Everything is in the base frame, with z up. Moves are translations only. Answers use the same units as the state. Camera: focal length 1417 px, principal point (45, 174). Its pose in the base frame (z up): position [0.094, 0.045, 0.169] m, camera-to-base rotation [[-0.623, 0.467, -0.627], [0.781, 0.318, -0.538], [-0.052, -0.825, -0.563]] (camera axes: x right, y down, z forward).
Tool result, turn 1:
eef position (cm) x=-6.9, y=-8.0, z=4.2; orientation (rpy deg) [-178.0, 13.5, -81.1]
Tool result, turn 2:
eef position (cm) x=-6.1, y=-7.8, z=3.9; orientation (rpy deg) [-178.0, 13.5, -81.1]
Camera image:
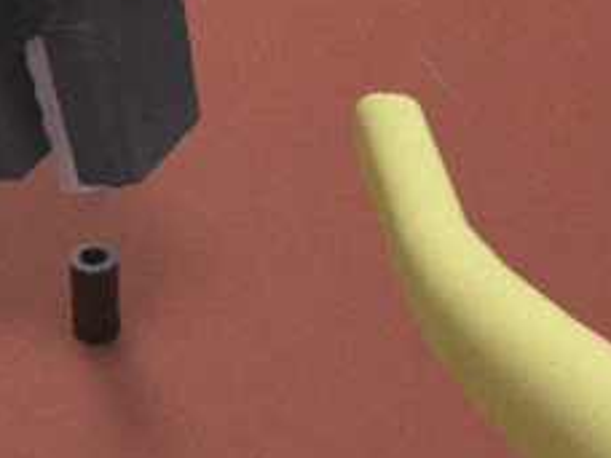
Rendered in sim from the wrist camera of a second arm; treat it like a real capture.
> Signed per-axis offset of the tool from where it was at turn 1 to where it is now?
x=0.8, y=0.2, z=-0.3
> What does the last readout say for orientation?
[-178.0, 13.5, -81.1]
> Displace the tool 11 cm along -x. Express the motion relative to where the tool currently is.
x=-11.0, y=0.0, z=0.0
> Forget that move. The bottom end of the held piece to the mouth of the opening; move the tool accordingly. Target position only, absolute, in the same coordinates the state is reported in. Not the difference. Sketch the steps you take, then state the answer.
Now at x=-6.1, y=-7.8, z=3.9
Move by x=0.0, y=-0.2, z=-1.2
x: -6.1 + 0.0 = -6.1
y: -7.8 - 0.2 = -8.0
z: 3.9 - 1.2 = 2.7
Answer: x=-6.1, y=-8.0, z=2.7
